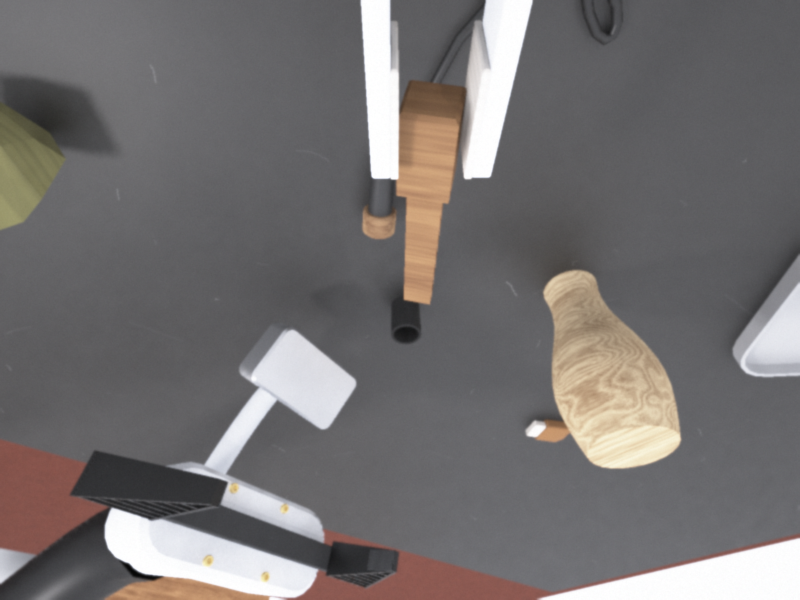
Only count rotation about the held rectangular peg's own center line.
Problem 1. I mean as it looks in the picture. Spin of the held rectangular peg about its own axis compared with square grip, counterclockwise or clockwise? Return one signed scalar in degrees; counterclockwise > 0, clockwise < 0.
-13
